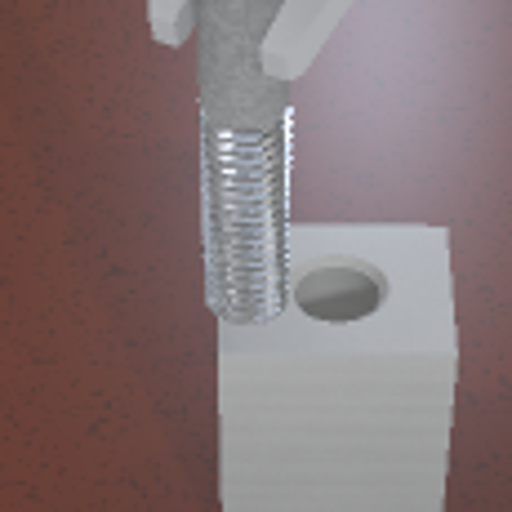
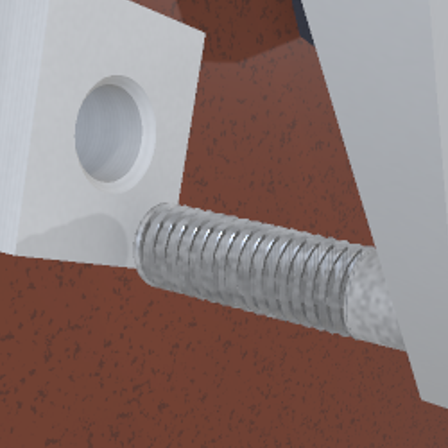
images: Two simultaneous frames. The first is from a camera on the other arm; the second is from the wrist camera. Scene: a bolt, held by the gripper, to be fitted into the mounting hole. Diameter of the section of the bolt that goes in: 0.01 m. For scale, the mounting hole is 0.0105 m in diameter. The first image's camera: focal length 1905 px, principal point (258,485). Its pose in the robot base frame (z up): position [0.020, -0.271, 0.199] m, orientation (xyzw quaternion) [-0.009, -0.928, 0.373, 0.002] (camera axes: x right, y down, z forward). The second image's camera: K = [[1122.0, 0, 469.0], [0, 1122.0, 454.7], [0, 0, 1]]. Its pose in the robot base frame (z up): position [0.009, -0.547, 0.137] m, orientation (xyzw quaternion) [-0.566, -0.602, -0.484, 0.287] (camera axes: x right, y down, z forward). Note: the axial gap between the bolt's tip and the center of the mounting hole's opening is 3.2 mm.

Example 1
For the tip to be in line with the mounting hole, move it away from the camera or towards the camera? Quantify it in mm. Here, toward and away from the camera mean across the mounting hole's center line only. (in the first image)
6.1 mm away
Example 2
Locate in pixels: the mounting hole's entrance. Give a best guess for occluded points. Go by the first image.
(337,287)
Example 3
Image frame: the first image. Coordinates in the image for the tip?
(247,299)
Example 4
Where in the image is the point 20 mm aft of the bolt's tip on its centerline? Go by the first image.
(245,161)
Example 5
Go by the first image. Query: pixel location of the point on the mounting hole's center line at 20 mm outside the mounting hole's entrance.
(341,152)
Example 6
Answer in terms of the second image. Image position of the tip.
(160,244)
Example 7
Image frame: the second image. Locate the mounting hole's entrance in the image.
(117,135)
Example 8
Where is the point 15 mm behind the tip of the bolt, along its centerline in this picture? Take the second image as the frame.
(269,270)
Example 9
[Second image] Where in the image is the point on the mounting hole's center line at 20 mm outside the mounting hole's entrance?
(269,165)
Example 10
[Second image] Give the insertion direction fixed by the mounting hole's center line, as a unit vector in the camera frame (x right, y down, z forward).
[-0.89, -0.26, 0.37]
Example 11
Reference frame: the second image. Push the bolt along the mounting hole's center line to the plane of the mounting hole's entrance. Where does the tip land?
(138,239)
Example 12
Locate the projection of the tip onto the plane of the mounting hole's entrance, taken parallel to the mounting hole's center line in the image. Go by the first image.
(247,319)
